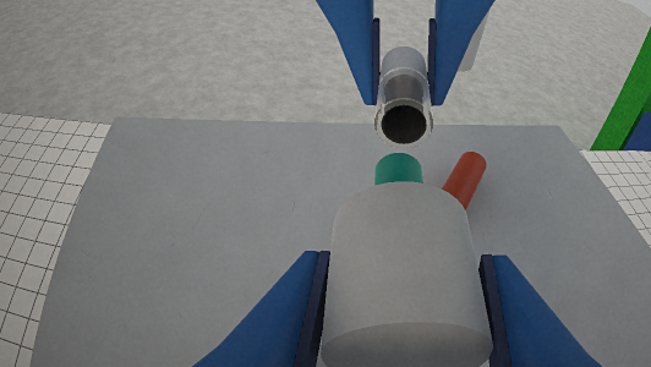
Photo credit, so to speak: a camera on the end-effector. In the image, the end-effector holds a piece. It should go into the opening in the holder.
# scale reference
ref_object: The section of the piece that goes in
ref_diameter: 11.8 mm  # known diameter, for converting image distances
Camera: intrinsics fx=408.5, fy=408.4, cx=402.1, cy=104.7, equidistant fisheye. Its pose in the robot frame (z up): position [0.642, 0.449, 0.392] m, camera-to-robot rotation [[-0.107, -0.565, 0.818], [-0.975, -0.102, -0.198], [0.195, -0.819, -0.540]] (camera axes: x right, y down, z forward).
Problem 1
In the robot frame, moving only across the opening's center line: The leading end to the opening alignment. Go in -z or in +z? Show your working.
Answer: Move right ≈ 1.5 mm, along [-0.11, -0.98, 0.19]
Move away from the camera ≈ -2.2 mm, along [-0.12, -0.18, -0.98]
z: 1.5 × 0.19 + -2.2 × -0.98 = 2.4 mm
Final answer: +z
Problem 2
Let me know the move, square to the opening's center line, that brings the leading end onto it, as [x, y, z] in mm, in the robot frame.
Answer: [0.1, -1.0, 2.5]
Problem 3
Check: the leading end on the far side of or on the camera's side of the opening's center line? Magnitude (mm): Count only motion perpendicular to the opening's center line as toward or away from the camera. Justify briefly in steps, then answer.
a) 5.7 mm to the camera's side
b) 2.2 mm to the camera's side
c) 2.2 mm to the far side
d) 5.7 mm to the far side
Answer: Leading end at (398, 169), opening at (403, 124)
Gap along the axis ≈ 18.7 mm
Pushed straight in, it lands at (398, 131)
Its miss has a component of 6.6 px away from the camera
Scale that way ≈ 2.95 px/mm
Offset = 6.6 / 2.95 = 2.2 mm
Final answer: c
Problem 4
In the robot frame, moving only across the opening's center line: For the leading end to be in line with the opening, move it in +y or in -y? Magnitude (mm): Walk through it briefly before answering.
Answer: Move right ≈ 1.5 mm, along [-0.11, -0.98, 0.19]
Move away from the camera ≈ -2.2 mm, along [-0.12, -0.18, -0.98]
y: 1.5 × -0.98 + -2.2 × -0.18 = -1.1 mm
Final answer: 1.1 mm -y
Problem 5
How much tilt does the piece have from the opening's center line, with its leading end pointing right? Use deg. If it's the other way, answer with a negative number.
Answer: -2
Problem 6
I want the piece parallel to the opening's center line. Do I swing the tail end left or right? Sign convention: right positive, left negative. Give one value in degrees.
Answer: -2
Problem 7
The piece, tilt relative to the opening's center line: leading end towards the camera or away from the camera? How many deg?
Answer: 4° towards
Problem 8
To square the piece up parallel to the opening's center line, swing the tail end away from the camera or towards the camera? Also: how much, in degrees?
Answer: 4° towards
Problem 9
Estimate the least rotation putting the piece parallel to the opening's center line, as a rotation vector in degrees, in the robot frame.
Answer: [0, 3, -3]
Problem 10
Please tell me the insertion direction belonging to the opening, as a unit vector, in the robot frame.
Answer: [0.99, -0.13, -0.10]
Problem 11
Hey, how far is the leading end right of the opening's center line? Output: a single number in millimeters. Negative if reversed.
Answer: -1.5
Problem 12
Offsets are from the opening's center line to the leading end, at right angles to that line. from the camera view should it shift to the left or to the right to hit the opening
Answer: to the right
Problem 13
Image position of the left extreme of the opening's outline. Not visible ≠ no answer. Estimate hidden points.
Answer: (383, 124)
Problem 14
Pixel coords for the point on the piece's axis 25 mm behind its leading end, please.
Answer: (401, 247)
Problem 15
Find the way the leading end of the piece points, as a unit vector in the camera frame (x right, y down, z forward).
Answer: [-0.04, -0.53, 0.85]
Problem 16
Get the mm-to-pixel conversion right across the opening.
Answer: 3.5
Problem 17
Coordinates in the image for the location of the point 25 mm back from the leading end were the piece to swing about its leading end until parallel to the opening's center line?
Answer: (397, 242)
